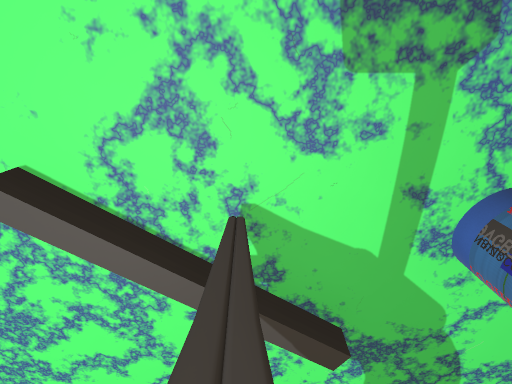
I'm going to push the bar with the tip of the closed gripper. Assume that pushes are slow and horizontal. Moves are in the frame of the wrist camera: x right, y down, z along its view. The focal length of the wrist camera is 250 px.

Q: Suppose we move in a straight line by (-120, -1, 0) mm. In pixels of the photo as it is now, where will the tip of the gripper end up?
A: (32, 220)

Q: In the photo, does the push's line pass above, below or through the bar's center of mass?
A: Above it

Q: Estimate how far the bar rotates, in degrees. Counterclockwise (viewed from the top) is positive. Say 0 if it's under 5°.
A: 11
